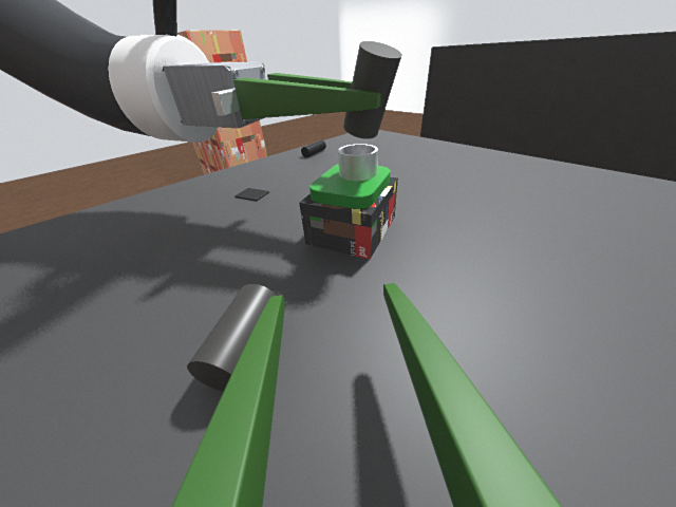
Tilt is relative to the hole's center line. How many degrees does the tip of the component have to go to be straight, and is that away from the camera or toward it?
15°, toward the camera
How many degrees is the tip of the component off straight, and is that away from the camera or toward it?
15°, away from the camera
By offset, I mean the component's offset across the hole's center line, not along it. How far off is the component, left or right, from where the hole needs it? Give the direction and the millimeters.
2 mm right
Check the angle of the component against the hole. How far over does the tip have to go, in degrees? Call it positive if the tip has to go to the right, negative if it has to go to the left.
+14°
